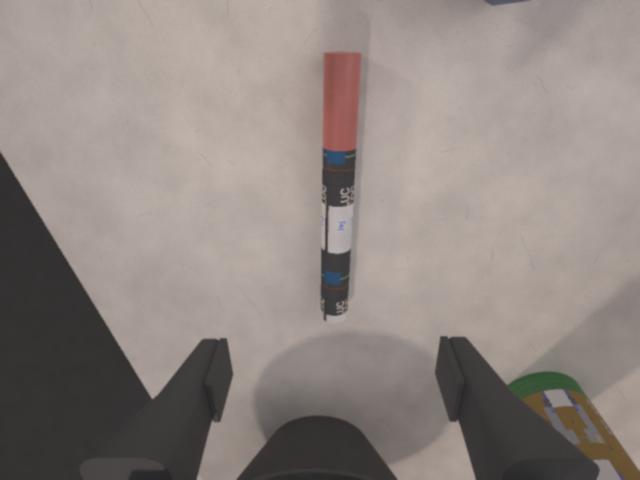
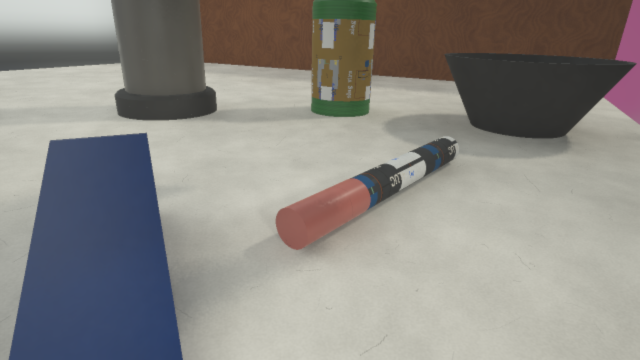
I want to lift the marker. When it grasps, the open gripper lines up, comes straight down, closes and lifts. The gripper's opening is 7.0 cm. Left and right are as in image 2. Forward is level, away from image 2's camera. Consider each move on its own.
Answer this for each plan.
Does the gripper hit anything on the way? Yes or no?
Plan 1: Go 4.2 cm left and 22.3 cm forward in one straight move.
Yes
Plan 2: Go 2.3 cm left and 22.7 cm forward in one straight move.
Yes
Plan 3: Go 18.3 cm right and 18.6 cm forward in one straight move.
No
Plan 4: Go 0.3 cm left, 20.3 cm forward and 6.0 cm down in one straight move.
Yes
